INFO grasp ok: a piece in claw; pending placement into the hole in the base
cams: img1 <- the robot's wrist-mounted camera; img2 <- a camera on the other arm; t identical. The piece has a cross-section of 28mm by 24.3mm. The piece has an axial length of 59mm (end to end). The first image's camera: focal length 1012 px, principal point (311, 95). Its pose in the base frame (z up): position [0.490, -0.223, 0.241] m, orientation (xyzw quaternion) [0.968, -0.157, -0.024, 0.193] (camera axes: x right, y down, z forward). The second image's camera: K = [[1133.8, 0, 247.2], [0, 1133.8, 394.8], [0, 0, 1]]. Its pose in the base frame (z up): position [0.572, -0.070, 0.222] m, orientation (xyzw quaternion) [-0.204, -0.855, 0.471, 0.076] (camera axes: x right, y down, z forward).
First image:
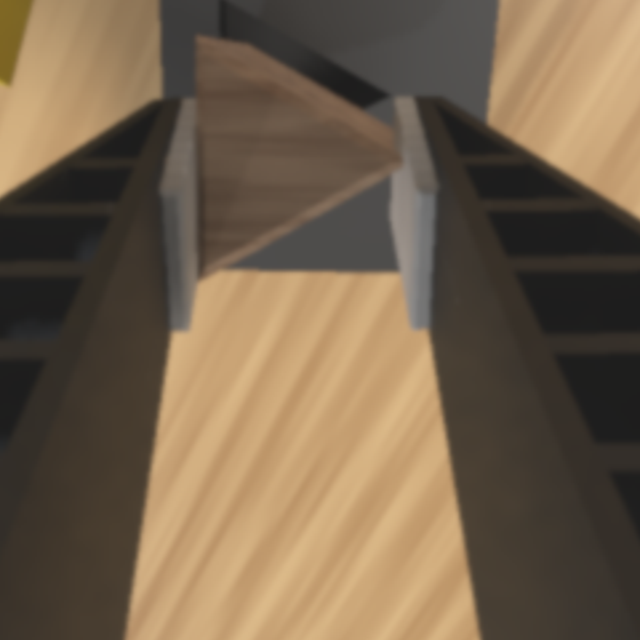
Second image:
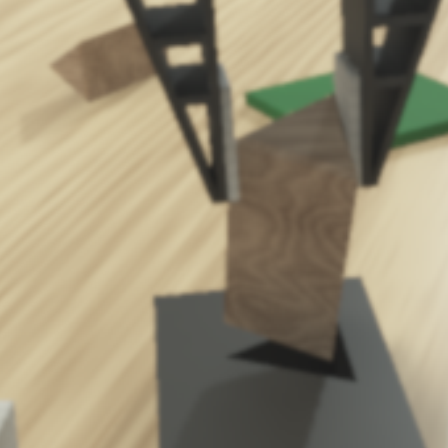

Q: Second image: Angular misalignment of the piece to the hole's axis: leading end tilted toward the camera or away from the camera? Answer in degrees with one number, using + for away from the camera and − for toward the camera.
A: 20
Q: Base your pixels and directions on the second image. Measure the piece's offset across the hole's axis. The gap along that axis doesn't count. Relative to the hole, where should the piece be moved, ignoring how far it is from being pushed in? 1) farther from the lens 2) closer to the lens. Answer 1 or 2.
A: 2
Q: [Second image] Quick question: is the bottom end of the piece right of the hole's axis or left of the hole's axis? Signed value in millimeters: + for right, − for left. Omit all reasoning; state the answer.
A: -3.8
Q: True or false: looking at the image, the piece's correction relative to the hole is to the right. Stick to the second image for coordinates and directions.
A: True
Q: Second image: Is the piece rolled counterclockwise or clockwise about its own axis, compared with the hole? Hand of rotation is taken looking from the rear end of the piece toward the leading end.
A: Counterclockwise
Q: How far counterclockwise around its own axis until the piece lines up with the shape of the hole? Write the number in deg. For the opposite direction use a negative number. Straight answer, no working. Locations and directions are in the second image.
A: -2
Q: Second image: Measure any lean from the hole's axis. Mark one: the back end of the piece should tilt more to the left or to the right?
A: left
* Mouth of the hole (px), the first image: (277, 93)
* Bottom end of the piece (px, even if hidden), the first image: (296, 127)
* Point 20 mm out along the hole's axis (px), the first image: (275, 142)
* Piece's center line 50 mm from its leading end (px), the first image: (272, 154)
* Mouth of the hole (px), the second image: (305, 349)
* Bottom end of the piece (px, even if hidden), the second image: (288, 321)
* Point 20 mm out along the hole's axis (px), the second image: (302, 276)
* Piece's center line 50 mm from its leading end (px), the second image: (304, 166)
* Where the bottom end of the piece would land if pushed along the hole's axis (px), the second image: (290, 343)
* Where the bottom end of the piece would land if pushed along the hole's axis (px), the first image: (296, 113)
